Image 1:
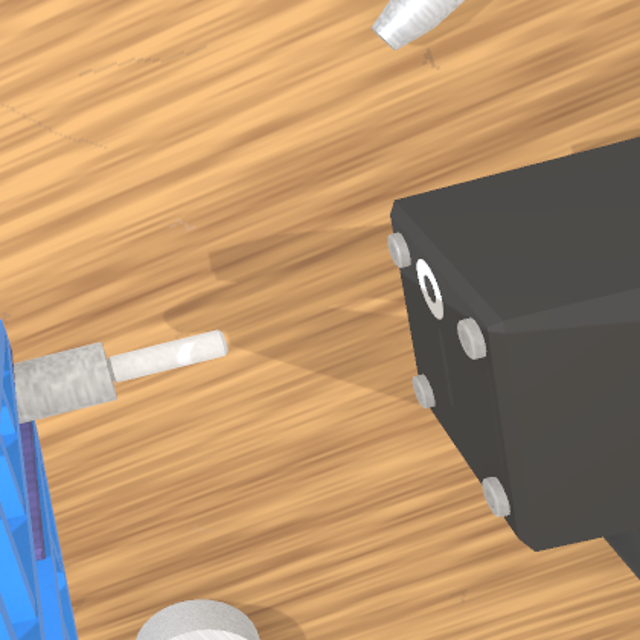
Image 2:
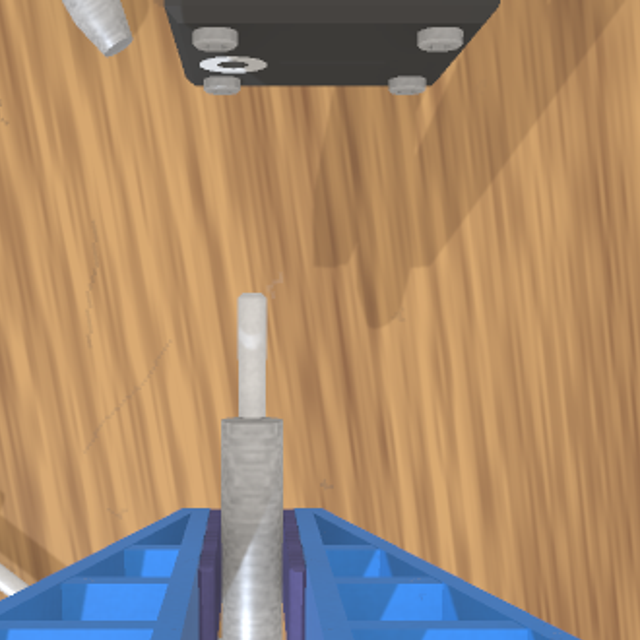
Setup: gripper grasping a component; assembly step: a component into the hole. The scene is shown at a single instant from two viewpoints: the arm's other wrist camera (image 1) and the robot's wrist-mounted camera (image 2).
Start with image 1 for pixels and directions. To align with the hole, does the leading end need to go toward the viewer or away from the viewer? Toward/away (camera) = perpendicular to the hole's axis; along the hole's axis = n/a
toward
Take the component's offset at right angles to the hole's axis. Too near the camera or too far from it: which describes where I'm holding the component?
Too far from it.
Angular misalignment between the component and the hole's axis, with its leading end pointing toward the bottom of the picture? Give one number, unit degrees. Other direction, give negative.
0
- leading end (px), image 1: (225, 341)
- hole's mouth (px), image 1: (430, 288)
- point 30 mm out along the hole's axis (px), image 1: (225, 339)
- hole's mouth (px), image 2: (233, 64)
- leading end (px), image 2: (252, 293)
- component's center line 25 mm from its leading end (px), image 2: (252, 468)
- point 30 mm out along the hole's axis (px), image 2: (233, 294)
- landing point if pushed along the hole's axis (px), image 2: (252, 70)
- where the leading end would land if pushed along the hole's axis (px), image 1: (423, 292)
